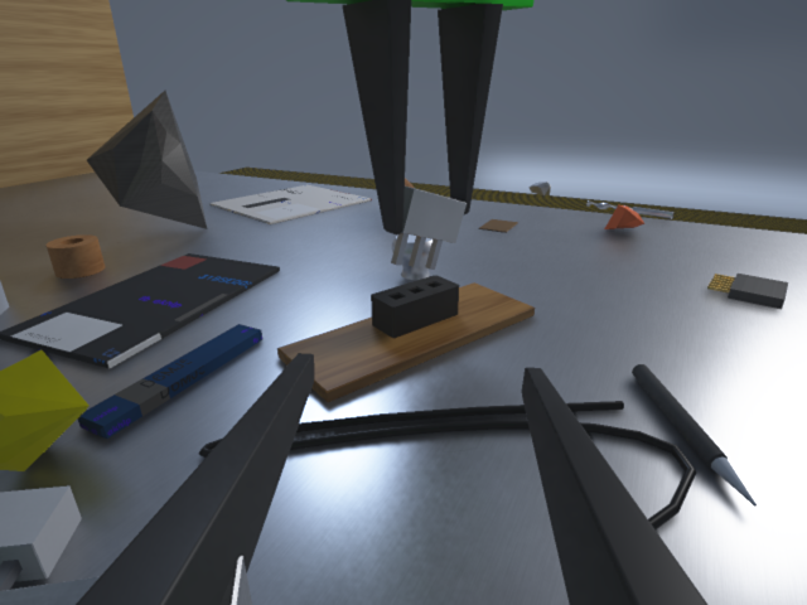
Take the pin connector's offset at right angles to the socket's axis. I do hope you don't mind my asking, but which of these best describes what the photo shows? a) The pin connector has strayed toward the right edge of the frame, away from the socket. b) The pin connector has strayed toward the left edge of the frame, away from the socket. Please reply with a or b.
b
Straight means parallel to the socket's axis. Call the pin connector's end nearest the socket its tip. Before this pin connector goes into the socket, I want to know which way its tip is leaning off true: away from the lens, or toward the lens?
Toward the lens
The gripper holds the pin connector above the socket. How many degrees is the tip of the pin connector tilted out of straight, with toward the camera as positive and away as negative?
+13°
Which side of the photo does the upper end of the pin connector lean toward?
The right.
